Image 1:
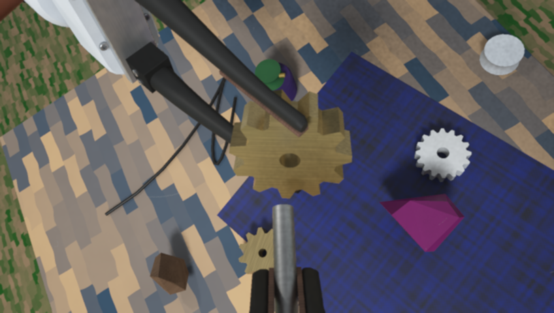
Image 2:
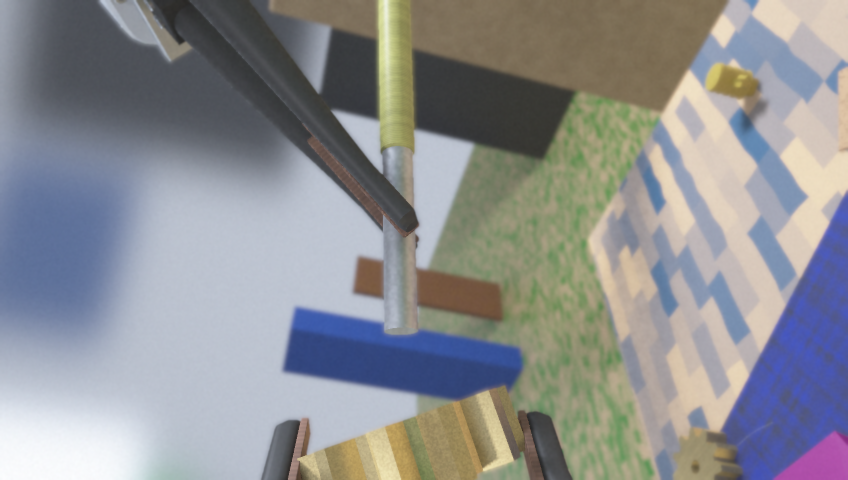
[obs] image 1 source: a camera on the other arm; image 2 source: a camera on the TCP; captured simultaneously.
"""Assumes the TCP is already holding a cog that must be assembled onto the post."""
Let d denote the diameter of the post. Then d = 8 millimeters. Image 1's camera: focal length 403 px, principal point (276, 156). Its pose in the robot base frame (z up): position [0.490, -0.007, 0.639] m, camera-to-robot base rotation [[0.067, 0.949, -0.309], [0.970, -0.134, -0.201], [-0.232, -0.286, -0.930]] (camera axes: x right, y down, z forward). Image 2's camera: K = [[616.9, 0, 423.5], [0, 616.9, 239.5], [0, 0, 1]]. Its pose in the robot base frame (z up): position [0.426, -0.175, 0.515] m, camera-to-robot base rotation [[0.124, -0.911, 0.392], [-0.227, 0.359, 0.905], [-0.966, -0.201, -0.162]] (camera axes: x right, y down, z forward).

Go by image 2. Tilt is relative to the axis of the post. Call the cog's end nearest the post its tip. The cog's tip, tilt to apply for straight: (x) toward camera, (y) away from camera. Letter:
y

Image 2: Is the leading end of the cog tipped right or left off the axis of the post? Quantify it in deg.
17° left

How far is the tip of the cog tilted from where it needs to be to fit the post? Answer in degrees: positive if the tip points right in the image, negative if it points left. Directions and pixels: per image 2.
-17°

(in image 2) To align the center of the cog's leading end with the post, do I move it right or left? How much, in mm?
0.0 mm

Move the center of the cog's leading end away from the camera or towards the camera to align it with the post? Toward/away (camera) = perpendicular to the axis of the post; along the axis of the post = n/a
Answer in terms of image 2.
towards

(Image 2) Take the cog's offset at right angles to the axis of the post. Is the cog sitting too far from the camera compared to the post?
Yes

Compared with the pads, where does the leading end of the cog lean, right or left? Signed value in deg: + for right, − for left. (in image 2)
-17
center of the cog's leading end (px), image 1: (289, 160)
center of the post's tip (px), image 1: (282, 208)
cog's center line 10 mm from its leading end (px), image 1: (290, 143)
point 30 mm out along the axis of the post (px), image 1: (280, 138)
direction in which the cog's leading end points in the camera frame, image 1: [-0.05, 0.72, -0.69]
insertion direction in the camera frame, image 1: [0.03, 0.89, -0.45]
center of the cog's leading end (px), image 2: (403, 421)
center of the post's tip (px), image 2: (401, 331)
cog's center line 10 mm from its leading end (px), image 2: (417, 466)
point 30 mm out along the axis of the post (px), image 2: (404, 470)
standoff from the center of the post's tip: 19.7 mm
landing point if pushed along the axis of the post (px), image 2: (401, 334)
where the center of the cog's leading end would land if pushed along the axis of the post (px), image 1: (292, 207)

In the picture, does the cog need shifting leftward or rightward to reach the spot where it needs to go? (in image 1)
It needs shifting leftward.

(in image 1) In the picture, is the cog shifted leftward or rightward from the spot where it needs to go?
It's shifted rightward.

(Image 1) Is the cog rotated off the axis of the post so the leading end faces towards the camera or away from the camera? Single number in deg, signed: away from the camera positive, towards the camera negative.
-17

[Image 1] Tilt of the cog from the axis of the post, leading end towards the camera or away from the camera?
towards
